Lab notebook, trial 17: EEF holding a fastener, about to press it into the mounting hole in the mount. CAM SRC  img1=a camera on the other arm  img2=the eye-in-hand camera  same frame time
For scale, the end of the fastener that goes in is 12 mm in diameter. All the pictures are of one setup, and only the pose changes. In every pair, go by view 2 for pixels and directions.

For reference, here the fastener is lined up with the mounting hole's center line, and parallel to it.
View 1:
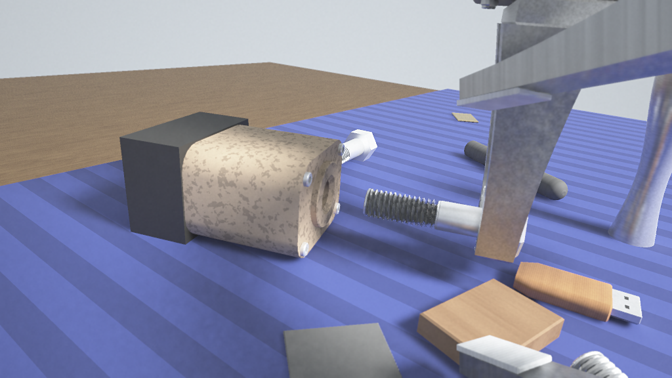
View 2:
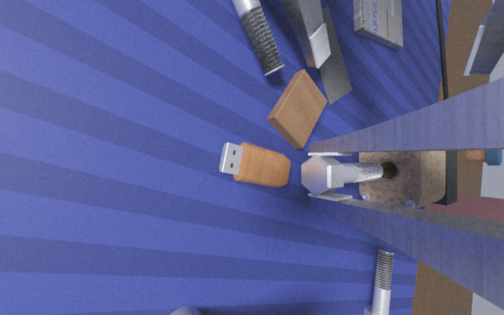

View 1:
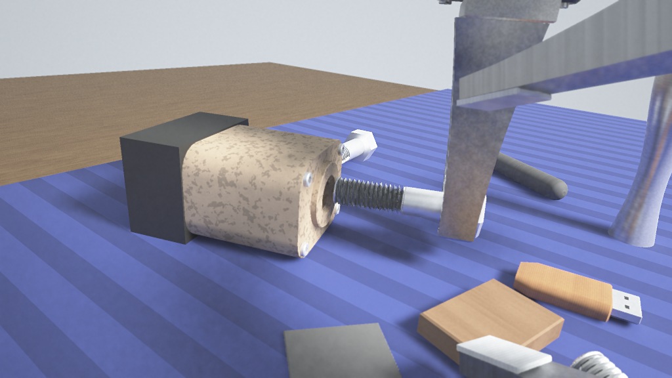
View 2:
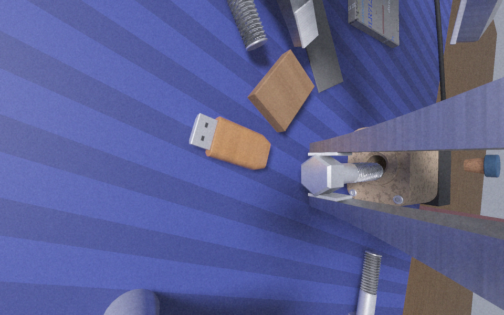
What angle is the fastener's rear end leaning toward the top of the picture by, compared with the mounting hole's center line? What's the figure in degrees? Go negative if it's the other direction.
-4
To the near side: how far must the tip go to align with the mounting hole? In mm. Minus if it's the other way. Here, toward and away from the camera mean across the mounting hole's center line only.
-0.9
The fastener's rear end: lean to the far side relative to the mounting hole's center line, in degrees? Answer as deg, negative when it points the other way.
0
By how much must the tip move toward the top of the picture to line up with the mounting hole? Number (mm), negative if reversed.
4.7
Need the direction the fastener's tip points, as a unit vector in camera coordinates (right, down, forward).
[0.84, 0.00, 0.55]
